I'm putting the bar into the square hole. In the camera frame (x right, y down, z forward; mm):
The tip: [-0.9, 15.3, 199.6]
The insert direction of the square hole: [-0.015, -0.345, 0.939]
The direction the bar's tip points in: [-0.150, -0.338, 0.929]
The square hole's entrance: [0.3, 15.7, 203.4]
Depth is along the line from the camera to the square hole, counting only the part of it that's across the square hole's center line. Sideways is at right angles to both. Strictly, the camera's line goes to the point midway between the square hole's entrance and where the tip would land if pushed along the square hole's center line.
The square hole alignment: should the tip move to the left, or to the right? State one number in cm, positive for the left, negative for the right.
-0.12
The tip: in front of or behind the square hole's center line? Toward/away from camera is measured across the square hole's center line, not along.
in front
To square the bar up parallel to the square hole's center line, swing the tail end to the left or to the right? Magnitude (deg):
8° left
